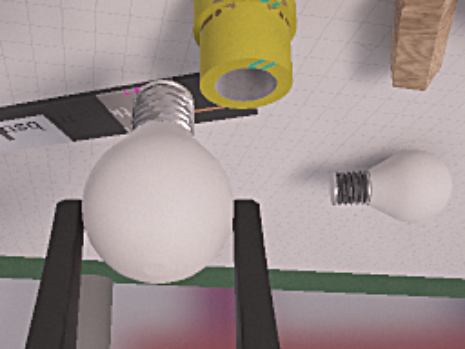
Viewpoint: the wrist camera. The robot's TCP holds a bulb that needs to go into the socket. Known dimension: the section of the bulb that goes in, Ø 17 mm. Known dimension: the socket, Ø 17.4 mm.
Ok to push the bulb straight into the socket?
No. Tilt the bulb's rear end 21.3° away from the viewer, pivoting on its leading end. Shift the bulb 22.9 mm to the right and 3.0 mm away from the viewer. Then push it straight in.
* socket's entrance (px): (246, 85)
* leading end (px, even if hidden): (164, 103)
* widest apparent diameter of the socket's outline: 62 px
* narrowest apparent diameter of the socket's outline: 33 px
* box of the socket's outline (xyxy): [215, 68, 277, 101]
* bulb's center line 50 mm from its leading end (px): (156, 249)
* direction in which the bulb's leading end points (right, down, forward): [0.01, -0.77, 0.63]
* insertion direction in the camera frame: [0.01, -0.95, 0.31]
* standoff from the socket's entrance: 7.3 mm
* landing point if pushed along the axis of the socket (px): (164, 80)
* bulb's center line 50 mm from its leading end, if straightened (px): (160, 282)
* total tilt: 21.3°
